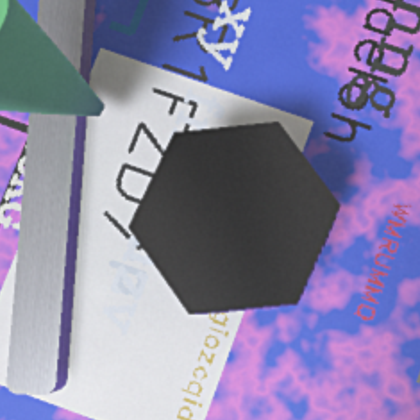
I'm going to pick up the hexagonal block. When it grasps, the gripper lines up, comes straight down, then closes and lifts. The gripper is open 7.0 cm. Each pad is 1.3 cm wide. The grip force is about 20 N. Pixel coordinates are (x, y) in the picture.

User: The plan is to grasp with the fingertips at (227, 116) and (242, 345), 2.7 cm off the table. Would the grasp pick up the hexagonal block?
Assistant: Yes
